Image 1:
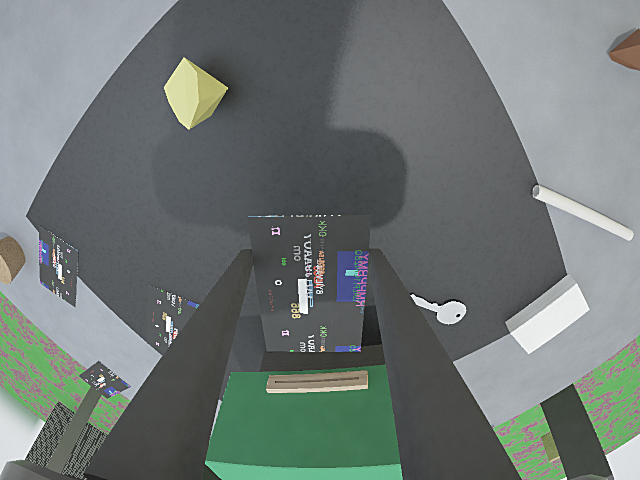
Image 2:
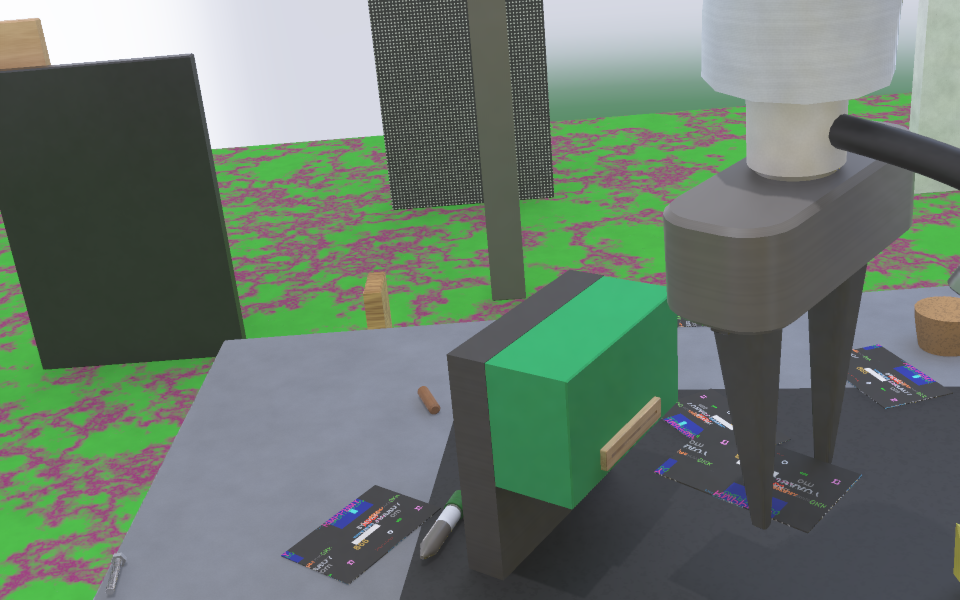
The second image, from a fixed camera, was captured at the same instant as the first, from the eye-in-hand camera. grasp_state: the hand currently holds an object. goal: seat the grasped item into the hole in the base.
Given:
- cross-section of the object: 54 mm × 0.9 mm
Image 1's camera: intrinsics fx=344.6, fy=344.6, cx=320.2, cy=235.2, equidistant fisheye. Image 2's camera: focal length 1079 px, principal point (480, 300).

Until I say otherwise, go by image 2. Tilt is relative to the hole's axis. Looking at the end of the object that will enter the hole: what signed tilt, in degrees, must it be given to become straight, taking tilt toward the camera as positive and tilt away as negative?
7.6°

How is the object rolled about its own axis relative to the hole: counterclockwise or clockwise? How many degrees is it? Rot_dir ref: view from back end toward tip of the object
3.6° counterclockwise

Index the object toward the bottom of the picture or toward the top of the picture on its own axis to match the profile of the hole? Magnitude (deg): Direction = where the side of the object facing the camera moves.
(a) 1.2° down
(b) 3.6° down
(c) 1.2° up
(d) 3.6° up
d

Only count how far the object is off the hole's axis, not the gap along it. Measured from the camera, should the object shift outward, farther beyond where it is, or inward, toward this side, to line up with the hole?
Outward

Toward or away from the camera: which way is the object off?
Toward the camera

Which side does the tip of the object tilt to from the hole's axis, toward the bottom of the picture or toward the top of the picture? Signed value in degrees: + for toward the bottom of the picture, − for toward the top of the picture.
-5.5

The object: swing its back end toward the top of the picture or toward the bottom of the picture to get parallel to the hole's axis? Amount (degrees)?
5.5° up
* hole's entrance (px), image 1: (316, 380)
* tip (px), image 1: (313, 351)
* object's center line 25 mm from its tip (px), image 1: (312, 320)
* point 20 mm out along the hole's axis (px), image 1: (309, 361)
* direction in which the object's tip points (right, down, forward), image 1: [0.01, 0.88, 0.48]
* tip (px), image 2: (683, 447)
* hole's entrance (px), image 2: (635, 433)
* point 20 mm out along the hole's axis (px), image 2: (668, 441)
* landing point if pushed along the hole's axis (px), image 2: (631, 434)
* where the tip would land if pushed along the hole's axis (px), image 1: (322, 382)
